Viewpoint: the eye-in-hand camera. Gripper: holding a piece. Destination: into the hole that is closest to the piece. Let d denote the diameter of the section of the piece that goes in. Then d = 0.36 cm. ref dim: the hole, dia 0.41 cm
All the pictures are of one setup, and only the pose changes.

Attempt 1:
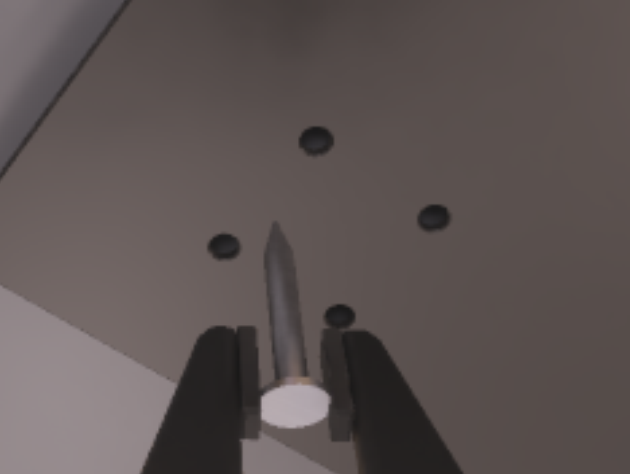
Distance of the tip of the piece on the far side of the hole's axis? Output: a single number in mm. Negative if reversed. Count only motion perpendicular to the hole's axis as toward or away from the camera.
1.0
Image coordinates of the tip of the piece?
(275, 222)
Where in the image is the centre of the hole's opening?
(316, 141)
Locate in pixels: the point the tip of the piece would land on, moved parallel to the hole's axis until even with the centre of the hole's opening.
(268, 155)
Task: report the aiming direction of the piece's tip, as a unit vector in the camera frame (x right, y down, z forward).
[-0.02, -0.72, 0.69]
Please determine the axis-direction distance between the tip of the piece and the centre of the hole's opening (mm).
16.5

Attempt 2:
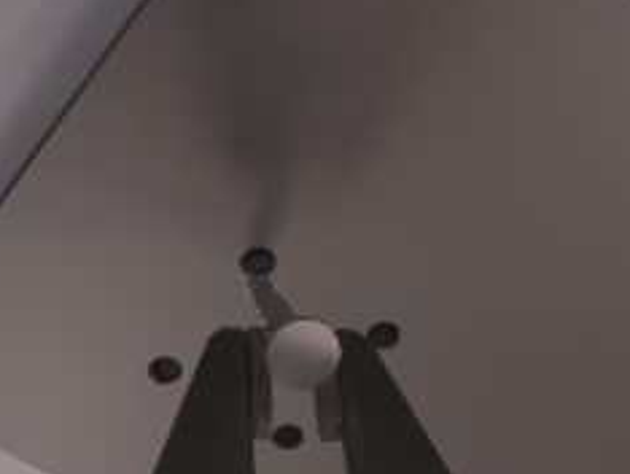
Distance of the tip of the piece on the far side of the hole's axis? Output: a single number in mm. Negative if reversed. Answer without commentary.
1.3
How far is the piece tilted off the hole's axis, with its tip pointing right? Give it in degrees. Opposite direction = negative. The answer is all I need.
-9
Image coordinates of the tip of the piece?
(252, 274)
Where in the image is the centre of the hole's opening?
(258, 262)
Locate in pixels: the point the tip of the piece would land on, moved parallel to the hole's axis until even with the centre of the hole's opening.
(251, 272)
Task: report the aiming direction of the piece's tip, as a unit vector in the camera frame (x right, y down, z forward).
[-0.14, -0.26, 0.96]
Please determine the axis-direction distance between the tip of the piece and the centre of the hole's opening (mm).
0.5
